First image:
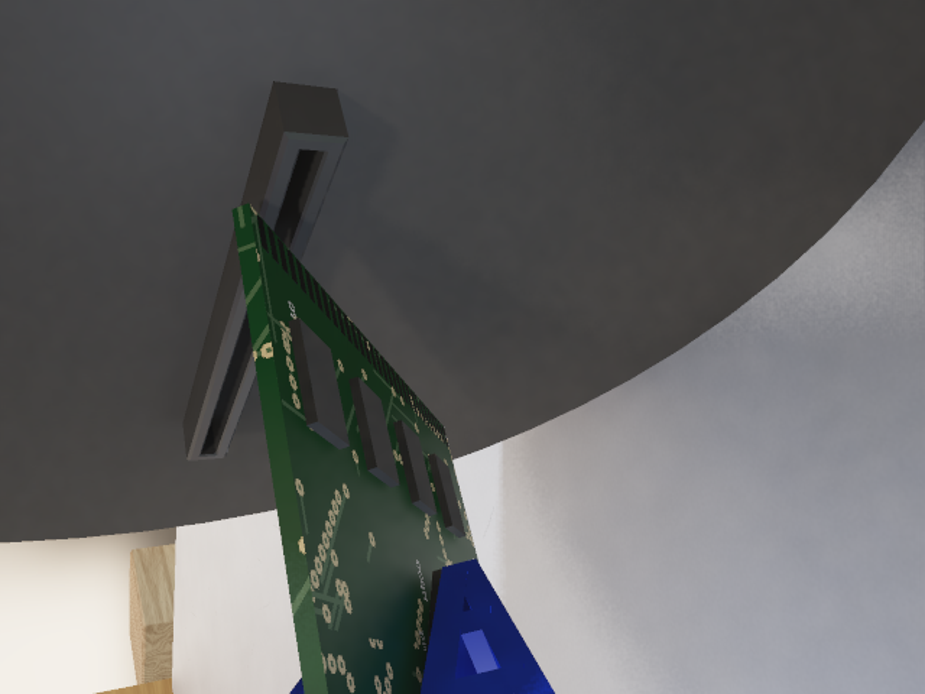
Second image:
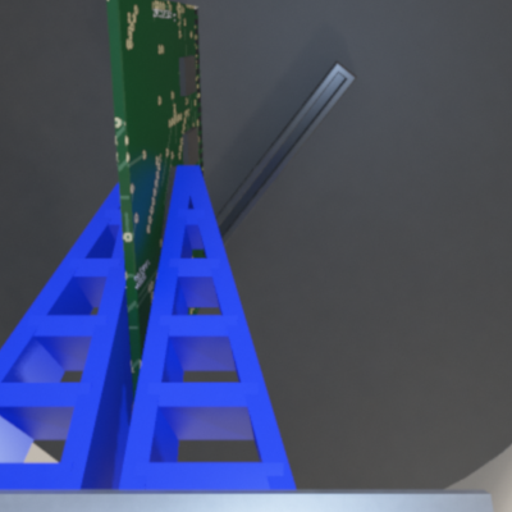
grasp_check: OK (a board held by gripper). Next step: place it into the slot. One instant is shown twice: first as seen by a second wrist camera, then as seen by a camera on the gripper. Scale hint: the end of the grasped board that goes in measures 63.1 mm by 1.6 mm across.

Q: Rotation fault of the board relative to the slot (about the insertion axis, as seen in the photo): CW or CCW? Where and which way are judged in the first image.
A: CCW

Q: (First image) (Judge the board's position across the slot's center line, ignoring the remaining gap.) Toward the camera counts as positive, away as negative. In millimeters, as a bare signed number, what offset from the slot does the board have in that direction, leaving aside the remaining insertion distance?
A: -4

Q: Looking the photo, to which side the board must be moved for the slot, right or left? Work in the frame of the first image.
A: Left
